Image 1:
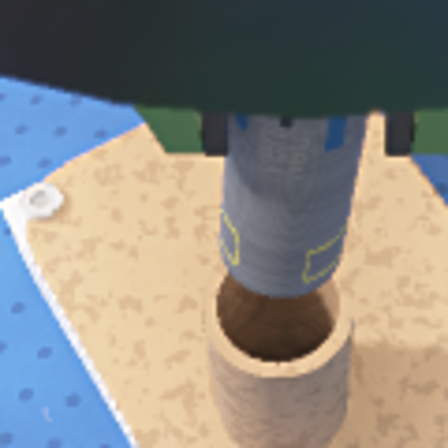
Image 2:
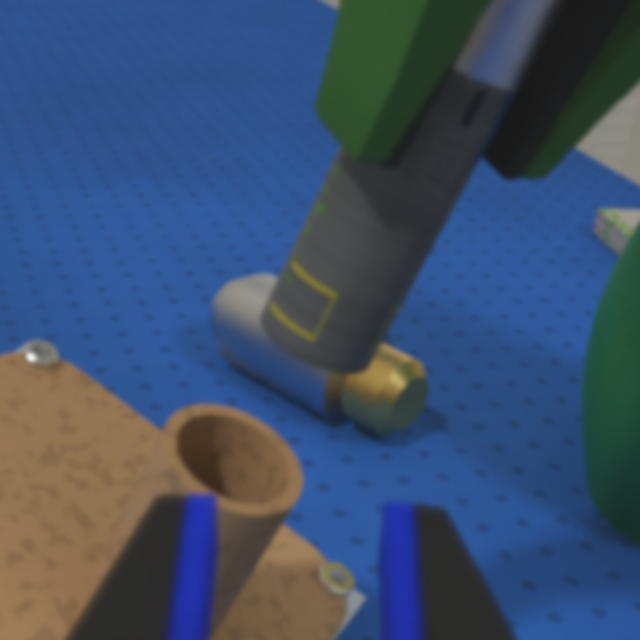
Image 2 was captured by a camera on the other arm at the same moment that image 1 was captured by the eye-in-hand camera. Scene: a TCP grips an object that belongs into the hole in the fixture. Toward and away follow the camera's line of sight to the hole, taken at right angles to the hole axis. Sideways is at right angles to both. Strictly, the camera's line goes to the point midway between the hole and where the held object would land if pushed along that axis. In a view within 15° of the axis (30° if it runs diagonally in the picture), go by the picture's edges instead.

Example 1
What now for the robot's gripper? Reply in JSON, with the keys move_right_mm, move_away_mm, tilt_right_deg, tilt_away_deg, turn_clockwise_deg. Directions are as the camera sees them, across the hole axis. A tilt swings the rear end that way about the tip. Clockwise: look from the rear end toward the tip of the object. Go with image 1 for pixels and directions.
{"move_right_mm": -0.7, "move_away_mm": 1.8, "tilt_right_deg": -5, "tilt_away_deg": -8, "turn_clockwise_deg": 0}
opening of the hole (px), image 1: (278, 304)
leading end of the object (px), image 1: (280, 245)
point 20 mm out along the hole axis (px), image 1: (274, 238)
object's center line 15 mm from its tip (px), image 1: (290, 169)
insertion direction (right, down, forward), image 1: [0.00, 0.46, 0.89]
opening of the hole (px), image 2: (233, 457)
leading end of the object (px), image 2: (313, 342)
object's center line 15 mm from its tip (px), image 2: (368, 232)
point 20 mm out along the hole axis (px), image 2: (295, 344)
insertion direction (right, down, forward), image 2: [-0.36, 0.72, 0.59]
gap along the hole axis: 21.9 mm
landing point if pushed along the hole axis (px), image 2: (243, 467)
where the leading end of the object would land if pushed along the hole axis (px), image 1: (283, 317)
